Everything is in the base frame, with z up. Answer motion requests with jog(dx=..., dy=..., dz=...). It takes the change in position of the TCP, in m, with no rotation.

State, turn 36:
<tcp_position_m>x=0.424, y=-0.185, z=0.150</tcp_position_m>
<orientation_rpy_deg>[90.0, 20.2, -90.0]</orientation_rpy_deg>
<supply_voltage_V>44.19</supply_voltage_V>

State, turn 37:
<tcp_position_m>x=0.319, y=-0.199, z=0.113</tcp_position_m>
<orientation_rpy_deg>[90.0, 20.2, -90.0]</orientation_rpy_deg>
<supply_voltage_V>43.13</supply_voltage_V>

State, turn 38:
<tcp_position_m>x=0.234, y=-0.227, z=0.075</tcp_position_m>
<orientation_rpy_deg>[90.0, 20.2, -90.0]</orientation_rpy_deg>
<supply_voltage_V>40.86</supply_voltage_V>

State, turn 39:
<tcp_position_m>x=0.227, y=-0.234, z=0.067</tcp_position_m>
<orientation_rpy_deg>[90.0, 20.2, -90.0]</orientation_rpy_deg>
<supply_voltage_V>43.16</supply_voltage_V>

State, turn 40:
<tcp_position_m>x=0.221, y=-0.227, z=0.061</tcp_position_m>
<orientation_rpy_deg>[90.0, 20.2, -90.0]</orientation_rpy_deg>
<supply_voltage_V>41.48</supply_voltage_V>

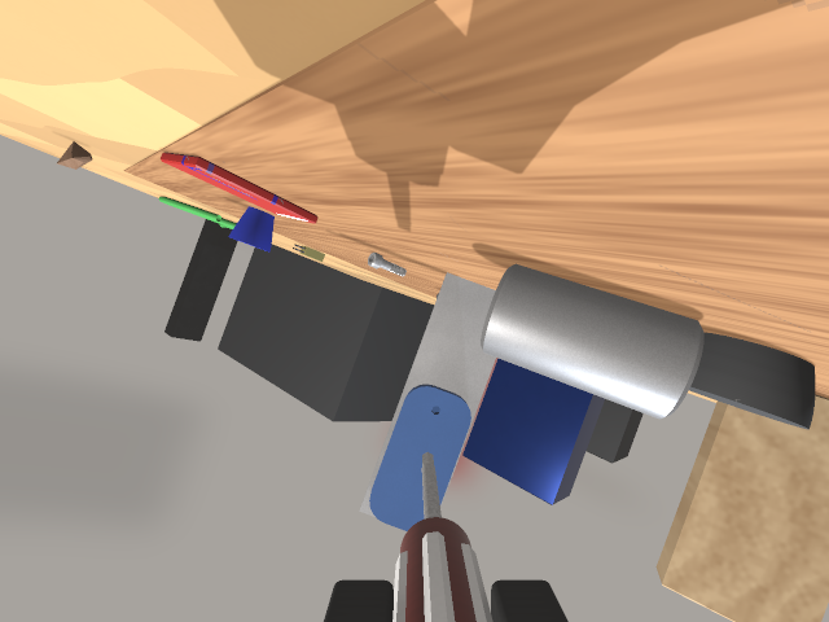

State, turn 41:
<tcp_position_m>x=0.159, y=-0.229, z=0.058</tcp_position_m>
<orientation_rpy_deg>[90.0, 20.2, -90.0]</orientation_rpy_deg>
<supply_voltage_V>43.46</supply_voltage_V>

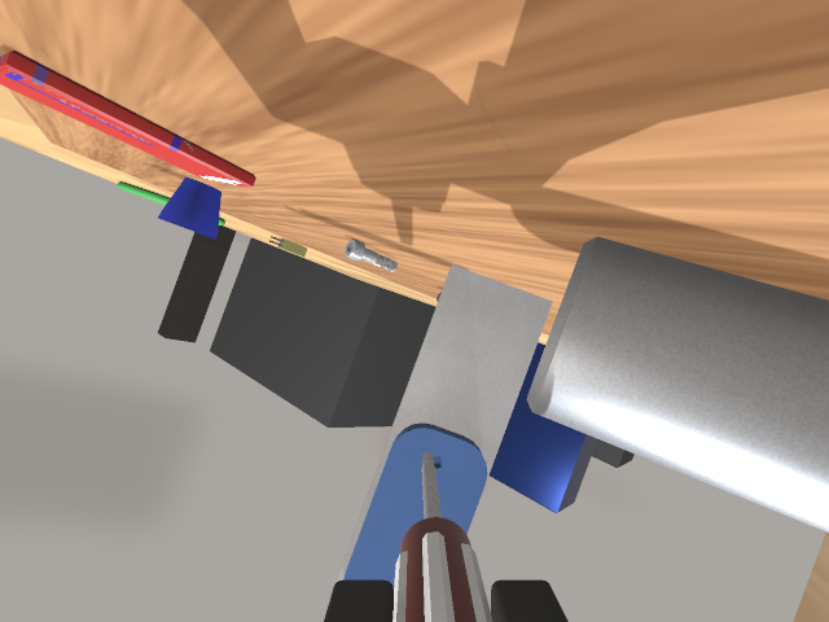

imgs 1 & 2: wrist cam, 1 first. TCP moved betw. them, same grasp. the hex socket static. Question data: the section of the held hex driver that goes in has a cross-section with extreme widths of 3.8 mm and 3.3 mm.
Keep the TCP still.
jog(dx=0.000, dy=0.000, dz=0.000)
